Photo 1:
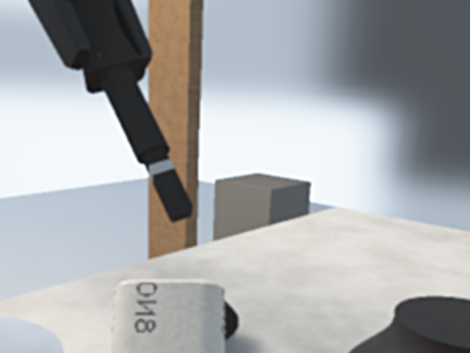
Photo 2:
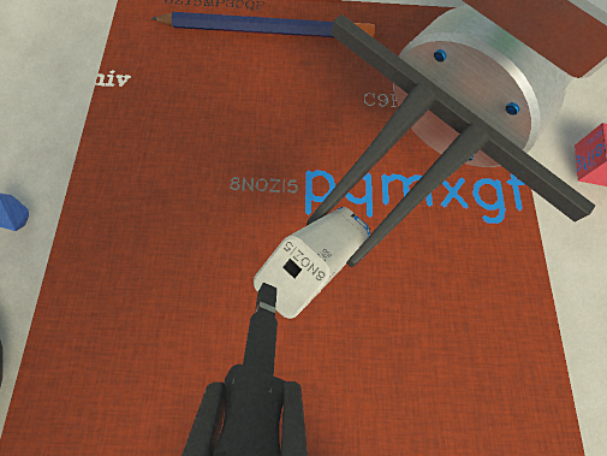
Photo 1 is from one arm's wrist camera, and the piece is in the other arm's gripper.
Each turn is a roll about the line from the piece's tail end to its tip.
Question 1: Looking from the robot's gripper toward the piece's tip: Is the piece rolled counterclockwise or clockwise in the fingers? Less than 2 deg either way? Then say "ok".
clockwise
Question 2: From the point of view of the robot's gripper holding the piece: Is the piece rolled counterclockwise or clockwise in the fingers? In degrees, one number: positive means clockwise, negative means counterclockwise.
27
